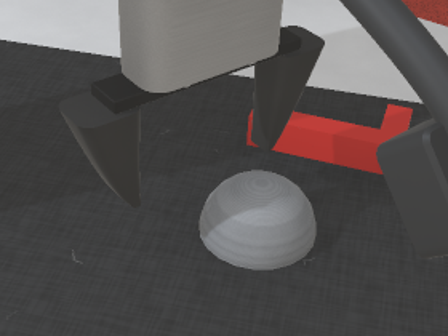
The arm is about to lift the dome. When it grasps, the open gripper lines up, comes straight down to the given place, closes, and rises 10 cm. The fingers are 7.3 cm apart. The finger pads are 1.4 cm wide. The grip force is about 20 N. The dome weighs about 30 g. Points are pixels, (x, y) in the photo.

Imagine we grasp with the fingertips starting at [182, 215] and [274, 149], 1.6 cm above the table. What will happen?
It slips out as the fingers close.
